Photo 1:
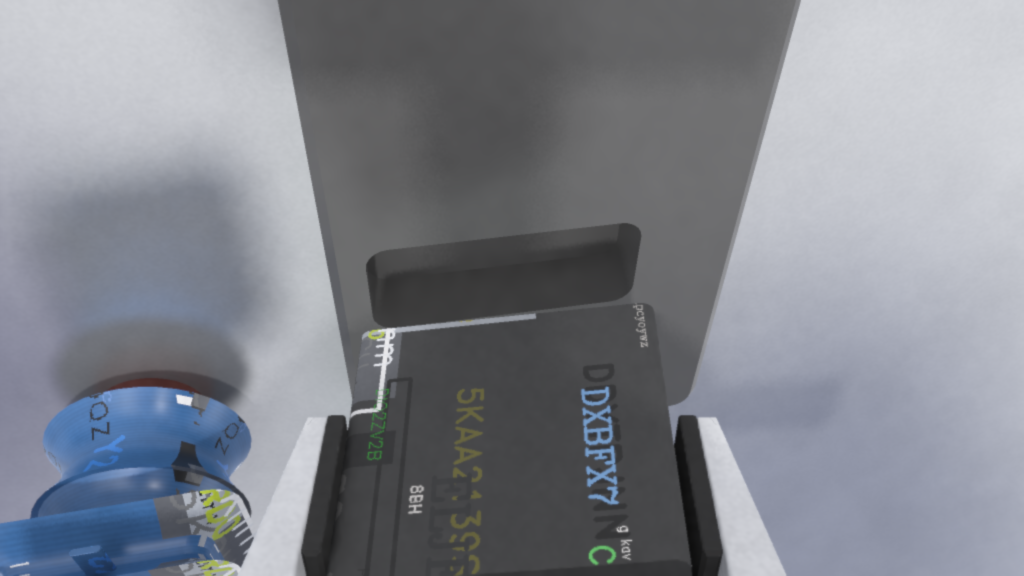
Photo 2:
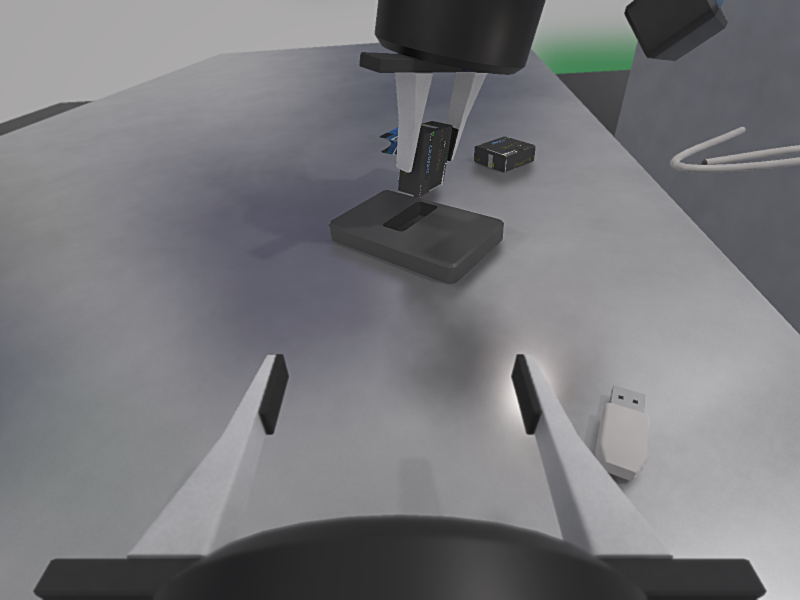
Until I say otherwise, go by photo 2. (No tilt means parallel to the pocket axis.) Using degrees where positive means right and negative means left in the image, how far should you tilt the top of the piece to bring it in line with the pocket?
-10°
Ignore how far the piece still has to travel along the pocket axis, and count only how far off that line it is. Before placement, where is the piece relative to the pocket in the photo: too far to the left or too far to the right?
It's too far to the right.
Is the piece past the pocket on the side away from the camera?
No
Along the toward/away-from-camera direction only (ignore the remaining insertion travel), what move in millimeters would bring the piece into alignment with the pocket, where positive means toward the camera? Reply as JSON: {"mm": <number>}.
{"mm": -2.8}
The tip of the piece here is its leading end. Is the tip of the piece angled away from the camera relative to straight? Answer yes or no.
no
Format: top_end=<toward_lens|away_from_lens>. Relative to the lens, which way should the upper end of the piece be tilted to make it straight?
top_end=toward_lens
